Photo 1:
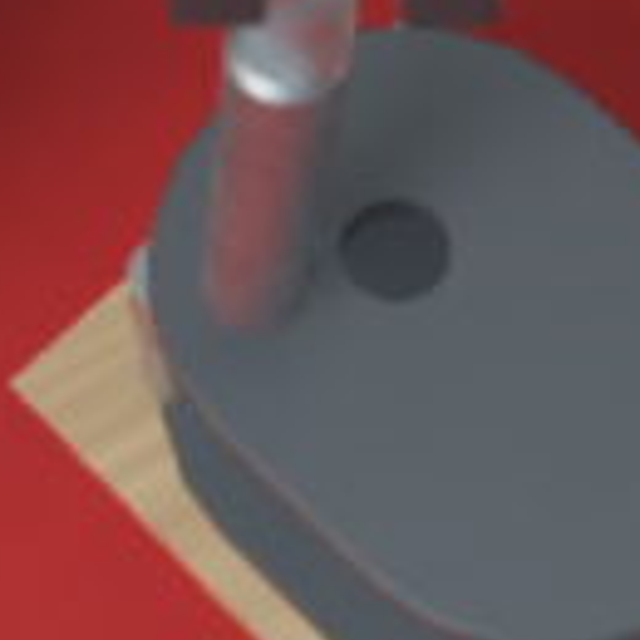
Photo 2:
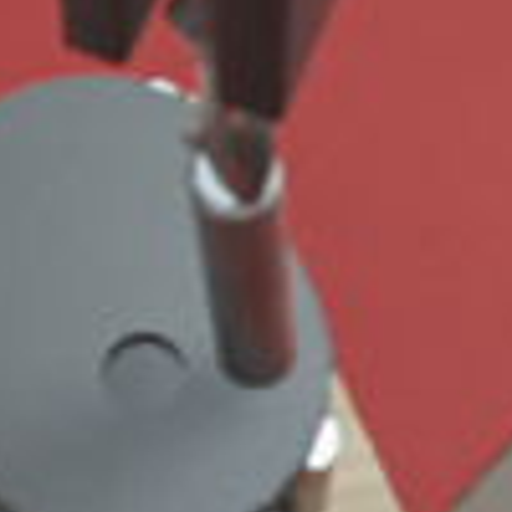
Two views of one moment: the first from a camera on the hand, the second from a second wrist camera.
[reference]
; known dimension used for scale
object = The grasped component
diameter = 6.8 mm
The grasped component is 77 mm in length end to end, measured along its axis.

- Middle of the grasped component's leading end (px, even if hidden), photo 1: (256, 288)
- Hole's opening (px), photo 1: (396, 250)
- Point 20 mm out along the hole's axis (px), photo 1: (401, 114)
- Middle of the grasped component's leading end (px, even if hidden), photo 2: (257, 354)
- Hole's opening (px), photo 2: (144, 371)
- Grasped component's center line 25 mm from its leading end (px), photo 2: (240, 226)
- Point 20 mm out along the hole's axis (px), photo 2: (137, 281)
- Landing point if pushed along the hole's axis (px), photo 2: (257, 367)
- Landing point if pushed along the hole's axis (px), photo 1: (257, 308)
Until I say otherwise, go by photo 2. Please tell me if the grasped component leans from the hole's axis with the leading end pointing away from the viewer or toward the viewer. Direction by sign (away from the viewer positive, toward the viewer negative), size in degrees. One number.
-2
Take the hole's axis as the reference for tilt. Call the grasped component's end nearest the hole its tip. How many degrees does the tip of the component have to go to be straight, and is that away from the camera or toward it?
2°, away from the camera
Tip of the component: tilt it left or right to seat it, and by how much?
Left by 4°
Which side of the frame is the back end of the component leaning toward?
Left
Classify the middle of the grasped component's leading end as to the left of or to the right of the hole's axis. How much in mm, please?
9.5 mm right
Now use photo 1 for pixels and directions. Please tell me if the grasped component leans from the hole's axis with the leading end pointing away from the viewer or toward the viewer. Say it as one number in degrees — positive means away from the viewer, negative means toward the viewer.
0
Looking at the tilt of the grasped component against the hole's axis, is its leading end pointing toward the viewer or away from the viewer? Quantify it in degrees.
0 deg
